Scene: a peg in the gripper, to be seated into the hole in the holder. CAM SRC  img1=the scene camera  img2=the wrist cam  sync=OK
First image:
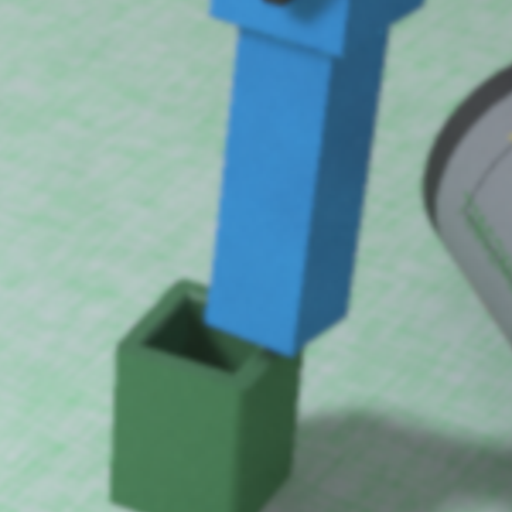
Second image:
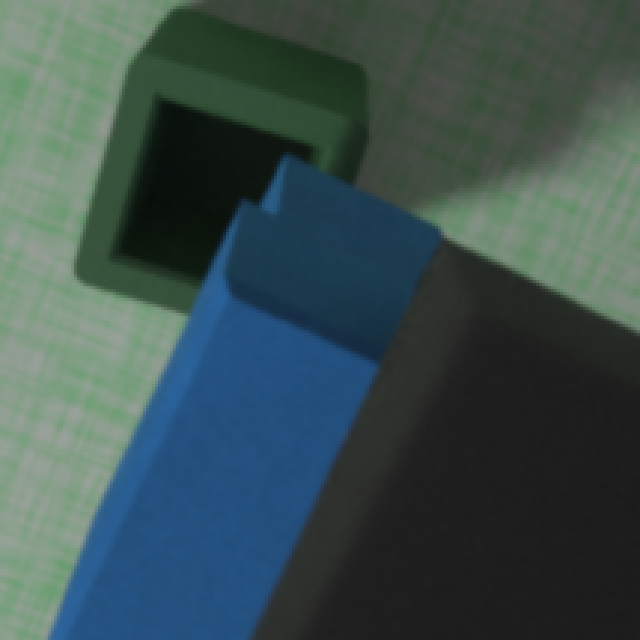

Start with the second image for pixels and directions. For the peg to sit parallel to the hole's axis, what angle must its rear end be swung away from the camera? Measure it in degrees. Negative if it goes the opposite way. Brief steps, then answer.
If it were straight, the peg would be seen about 17° from end-on
It's seen about 12° from end-on
Its rear end leans 17 - 12 = 5° towards the camera, so its tip points away from the camera
Answer: 5
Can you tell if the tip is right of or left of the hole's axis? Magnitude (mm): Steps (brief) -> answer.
Tip at [326, 266], hole at [219, 203]
Gap along the axis ≈ 9.1 mm
Pushed straight in, it lands at [327, 246]
Its miss has a component of 113.9 px right
Scale that way ≈ 7.7 px/mm
Offset = 113.9 / 7.7 = 14.8 mm
Answer: right, 14.8 mm
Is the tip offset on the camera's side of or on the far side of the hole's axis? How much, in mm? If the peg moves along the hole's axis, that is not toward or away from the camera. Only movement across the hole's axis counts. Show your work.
The second image: tip at [326, 266], hole at [219, 203]
The first image: tip at [276, 319], hole at [211, 332]
Let g be the gap along the axis, d the offset away from the second image's camera, and s the offset to the right in the second image
s ≈ 14.8 mm
In the second image it looks 3.5 mm out along the axis: 0.27 g + 0.96 d - 0.13 s = 3.5
In the first image it looks 3.3 mm out along the axis: 0.82 g - 0.55 d - 0.17 s = 3.3
Solving: g = 9.2 mm, d = 3.1 mm
Answer: far side, 3.1 mm
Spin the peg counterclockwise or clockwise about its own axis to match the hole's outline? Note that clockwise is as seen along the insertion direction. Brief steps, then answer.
Across its tip, its midline runs from [249, 230] to [402, 302]
Matched to the hole, that would run from [245, 241] to [407, 291]
So it's rolled about 8° clockwise
Answer: counterclockwise
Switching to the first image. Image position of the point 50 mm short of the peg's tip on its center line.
[304, 102]
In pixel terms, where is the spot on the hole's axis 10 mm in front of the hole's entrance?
[214, 294]
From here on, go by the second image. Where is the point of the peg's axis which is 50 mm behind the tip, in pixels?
[328, 373]
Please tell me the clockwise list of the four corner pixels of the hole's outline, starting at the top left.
[160, 99], [324, 150], [275, 304], [116, 256]
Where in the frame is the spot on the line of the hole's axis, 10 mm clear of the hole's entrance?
[213, 224]
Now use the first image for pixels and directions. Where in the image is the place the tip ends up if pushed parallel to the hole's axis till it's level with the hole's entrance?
[273, 354]
